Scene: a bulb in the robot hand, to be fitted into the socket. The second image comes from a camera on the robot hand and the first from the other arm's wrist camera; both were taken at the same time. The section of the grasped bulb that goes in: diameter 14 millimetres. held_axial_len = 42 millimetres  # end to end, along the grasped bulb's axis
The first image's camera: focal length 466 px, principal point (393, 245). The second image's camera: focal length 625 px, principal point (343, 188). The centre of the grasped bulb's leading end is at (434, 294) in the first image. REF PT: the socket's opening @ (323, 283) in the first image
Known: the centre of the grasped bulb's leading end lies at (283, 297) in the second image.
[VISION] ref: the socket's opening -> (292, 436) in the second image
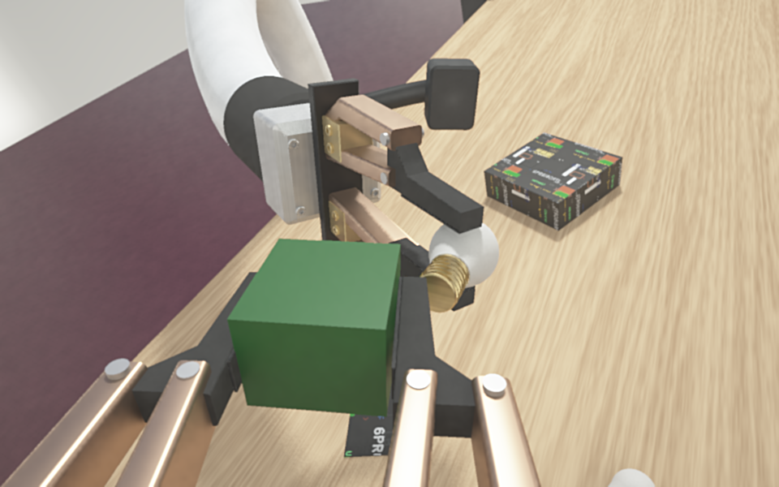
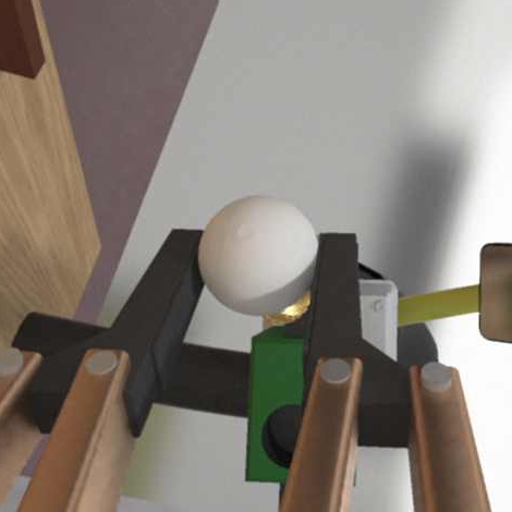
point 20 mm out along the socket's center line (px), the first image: (337, 249)
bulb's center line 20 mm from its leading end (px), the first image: (455, 264)
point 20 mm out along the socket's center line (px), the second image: (280, 460)
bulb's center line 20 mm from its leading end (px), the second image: (268, 270)
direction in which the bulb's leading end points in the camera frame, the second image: [0.08, 0.45, 0.89]
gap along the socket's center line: 2.2 mm
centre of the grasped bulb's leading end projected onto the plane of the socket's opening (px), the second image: (284, 297)
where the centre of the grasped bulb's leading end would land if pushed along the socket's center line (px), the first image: (434, 298)
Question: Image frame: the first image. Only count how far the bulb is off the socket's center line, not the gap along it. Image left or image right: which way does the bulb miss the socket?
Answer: Image right
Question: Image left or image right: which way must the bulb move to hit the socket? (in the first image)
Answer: Image left
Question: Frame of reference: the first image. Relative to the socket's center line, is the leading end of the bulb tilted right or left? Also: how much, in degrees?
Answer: left, 19°
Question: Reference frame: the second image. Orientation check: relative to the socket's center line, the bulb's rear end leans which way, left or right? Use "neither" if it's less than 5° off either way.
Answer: neither
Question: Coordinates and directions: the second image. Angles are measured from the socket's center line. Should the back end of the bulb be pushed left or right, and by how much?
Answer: Right, 2°
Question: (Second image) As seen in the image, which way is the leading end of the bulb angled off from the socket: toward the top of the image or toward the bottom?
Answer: bottom
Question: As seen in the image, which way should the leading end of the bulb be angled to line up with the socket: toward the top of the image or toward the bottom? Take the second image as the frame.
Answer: top
